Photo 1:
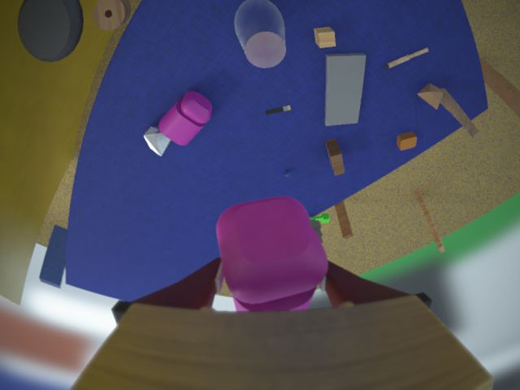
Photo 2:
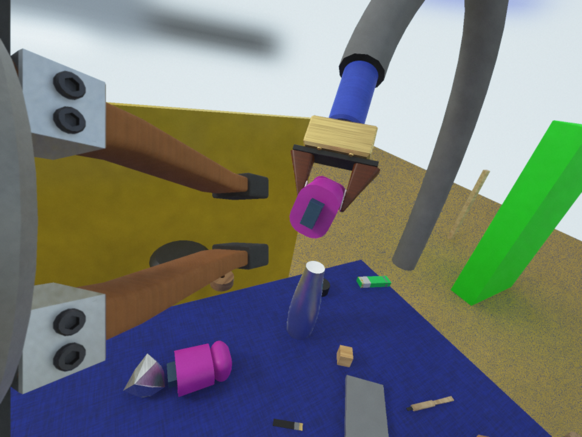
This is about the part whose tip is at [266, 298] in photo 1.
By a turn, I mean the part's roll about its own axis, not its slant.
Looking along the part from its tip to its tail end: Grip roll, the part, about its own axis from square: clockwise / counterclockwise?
clockwise
